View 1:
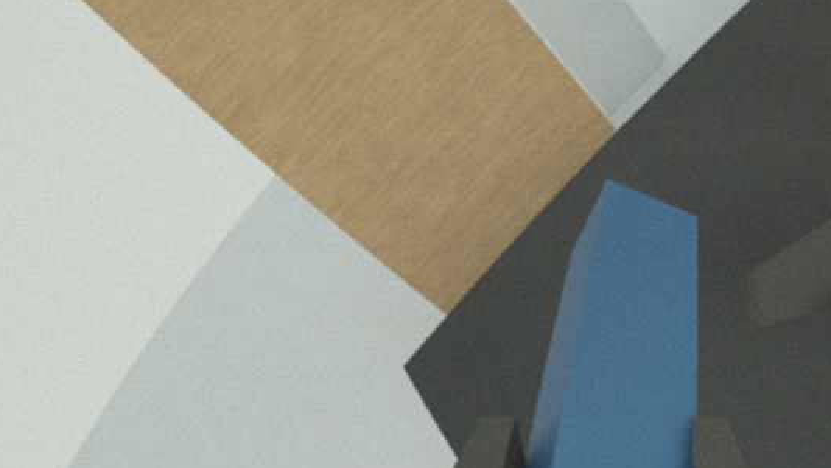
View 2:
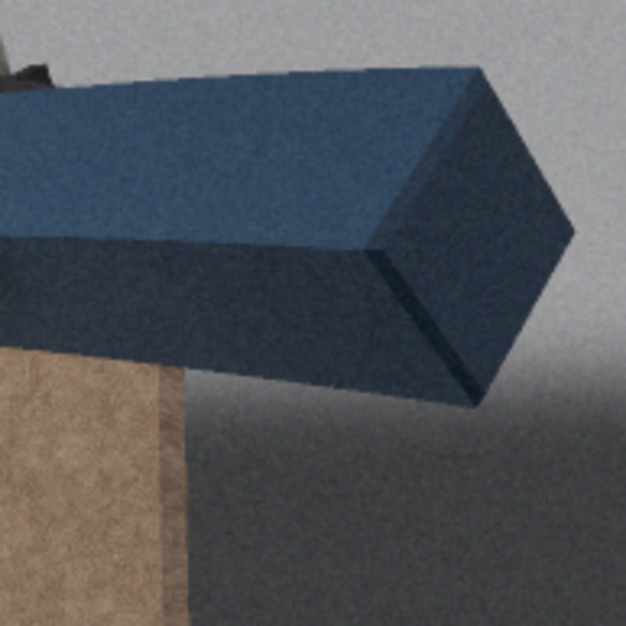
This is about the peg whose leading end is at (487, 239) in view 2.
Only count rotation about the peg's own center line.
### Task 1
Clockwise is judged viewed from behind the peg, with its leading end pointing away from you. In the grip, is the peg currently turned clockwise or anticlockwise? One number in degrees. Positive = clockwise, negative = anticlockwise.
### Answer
25
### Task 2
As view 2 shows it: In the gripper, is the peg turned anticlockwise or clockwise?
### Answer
Anticlockwise
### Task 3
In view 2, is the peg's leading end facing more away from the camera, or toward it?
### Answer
Toward
